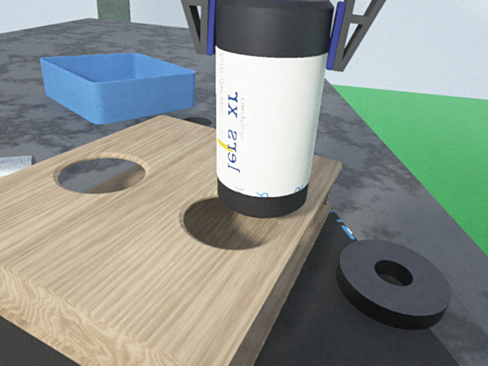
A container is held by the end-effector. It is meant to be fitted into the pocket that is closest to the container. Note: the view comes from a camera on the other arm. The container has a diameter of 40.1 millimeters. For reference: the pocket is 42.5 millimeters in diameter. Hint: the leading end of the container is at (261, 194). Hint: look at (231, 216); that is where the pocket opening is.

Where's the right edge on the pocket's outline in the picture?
(278, 222)
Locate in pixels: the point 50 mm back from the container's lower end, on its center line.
(269, 83)
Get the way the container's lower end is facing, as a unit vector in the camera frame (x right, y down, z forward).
[-0.03, 0.86, 0.51]
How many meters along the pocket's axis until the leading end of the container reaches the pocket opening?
0.008 m
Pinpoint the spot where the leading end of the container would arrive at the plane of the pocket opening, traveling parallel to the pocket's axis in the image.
(259, 210)
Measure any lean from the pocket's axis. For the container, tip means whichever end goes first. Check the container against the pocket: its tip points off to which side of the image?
Right
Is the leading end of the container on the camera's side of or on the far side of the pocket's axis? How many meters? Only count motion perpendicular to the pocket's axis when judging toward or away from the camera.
far side, 0.008 m
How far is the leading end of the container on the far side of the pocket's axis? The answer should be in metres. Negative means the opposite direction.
0.008
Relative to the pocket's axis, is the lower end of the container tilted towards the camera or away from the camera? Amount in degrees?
away, 2°
